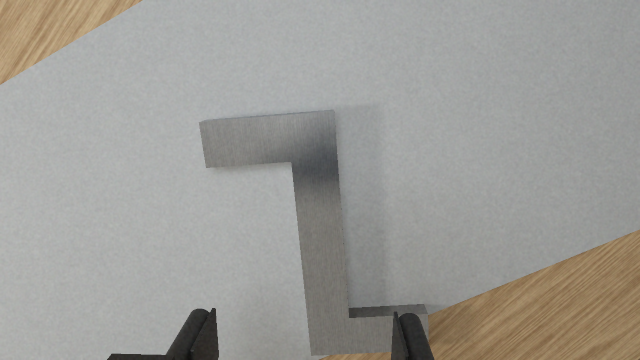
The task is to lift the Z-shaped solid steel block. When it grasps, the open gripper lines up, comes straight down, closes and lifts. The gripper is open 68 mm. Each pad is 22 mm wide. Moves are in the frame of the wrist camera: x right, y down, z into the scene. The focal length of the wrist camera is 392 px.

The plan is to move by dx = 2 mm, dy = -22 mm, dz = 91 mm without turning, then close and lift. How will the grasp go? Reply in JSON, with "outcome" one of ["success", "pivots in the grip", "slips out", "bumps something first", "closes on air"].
{"outcome": "success"}

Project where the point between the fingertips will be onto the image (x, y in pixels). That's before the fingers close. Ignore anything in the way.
(313, 241)
